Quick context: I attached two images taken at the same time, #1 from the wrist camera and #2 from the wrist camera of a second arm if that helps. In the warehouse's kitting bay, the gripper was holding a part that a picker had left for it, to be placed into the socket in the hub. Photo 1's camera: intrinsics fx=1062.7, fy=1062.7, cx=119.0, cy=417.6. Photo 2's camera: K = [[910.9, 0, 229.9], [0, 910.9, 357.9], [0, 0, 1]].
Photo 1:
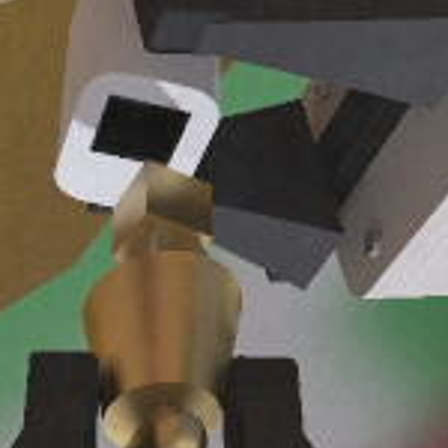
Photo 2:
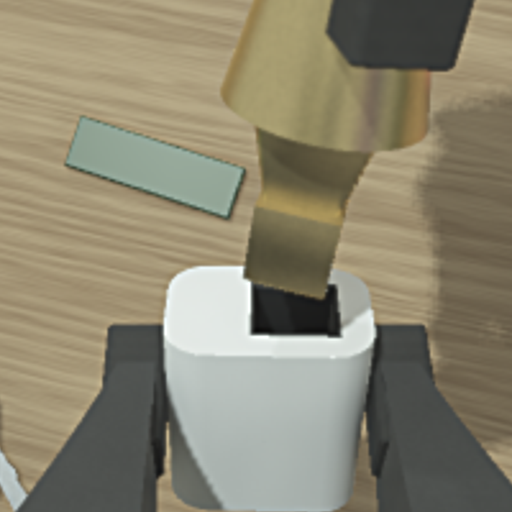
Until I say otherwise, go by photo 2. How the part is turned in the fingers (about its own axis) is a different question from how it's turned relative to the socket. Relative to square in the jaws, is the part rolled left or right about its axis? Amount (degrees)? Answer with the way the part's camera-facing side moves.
26° left
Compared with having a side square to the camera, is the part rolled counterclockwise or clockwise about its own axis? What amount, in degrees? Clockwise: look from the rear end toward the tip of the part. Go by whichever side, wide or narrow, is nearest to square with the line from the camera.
4° clockwise
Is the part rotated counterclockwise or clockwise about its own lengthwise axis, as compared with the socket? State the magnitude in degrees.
12° clockwise
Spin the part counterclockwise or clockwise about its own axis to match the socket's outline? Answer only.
Counterclockwise
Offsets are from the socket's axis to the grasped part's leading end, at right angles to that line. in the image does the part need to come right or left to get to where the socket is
right
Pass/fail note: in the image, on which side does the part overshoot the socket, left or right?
Left
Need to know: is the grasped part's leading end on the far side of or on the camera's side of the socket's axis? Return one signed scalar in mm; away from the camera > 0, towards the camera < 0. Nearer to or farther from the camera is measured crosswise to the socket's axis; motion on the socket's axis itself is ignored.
-5
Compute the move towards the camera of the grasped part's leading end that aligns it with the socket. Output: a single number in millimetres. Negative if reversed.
-5
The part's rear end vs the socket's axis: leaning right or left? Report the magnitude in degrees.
7° right
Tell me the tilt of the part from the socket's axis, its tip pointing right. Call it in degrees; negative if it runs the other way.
-7
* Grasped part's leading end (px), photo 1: (161, 194)
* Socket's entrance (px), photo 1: (139, 132)
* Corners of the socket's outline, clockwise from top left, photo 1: (112, 97), (187, 115), (164, 164), (93, 148)
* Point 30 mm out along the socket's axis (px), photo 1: (131, 285)
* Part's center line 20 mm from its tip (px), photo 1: (161, 288)
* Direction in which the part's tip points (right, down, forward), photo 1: [0.02, -0.82, 0.57]
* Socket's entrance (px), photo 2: (294, 308)
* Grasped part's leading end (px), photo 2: (289, 268)
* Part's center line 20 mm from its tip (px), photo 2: (317, 139)
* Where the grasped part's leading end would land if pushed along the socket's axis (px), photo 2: (286, 326)
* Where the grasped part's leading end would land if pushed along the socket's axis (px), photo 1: (163, 144)
